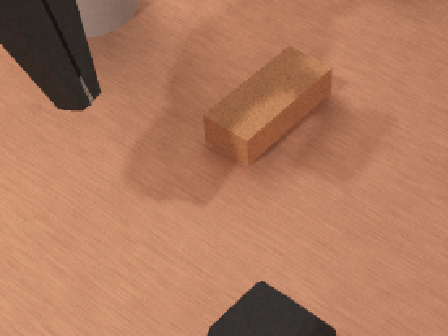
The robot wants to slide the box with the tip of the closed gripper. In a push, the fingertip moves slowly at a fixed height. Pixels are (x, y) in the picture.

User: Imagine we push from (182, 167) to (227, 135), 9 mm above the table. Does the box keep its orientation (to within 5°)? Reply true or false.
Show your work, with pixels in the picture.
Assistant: In the picture, it goes mostly right.
The center of mass is at (269, 103).
The push's line passes through the center of mass.
Pushing right, through the center of mass, slides it with almost no turn.
Answer: true
